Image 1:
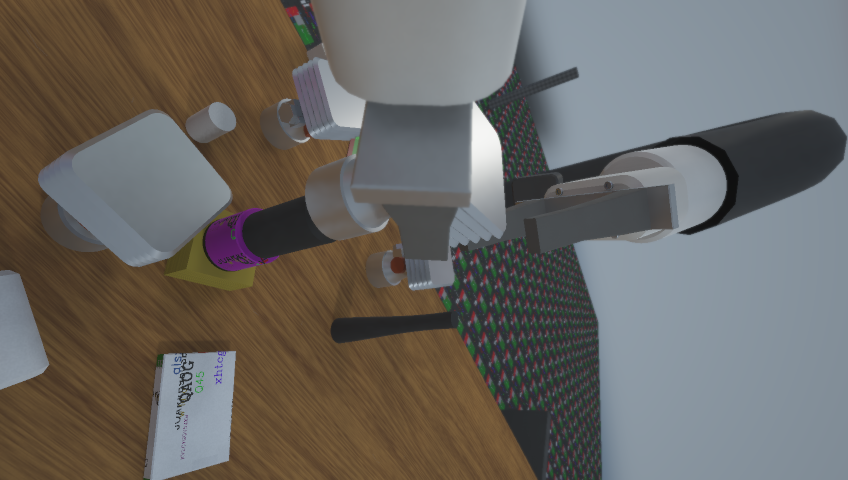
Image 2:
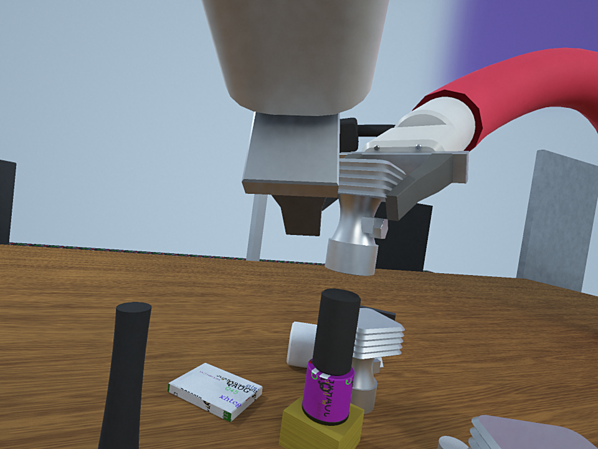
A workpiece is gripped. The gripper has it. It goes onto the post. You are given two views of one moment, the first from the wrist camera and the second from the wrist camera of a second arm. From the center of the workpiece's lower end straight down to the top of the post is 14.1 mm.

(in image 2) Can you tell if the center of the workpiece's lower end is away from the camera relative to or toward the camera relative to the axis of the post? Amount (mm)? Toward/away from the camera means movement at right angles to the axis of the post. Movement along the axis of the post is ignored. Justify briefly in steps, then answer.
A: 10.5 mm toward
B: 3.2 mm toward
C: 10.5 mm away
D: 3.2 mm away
Image 2: leading end at [349, 269], post at [341, 293]
Image 1: leading end at [333, 203], post at [327, 216]
Let g be the gap along the axis, d the offset away from image 2's camera, and s the offset to the right in image 2
s ≈ 2.9 mm
In image 2 it looks 16.2 mm out along the axis: 0.97 g + 0.24 d = 16.2
In image 1 it looks 4.1 mm out along the axis: 0.75 g - 0.65 d + 0.12 s = 4.1
Solving: g = 14.1 mm, d = 10.5 mm
Answer: C
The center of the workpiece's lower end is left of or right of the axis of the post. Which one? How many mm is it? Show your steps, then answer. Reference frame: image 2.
Leading end at [349, 269], post at [341, 293]
Gap along the axis ≈ 14.1 mm
Pushed straight on, it lands at [346, 290]
Its miss has a component of 4.4 px right
Scale that way ≈ 1.52 px/mm
Offset = 4.4 / 1.52 = 2.9 mm
Answer: Right, 2.9 mm
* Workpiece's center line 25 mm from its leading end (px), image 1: [378, 189]
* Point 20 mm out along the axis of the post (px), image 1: [359, 207]
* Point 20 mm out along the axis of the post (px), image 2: [345, 262]
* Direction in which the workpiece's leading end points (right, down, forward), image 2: [-0.13, 0.99, 0.04]
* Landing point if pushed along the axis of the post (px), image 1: [310, 210]
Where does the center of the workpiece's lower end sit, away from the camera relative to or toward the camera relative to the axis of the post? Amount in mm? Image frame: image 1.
Toward, 9.7 mm
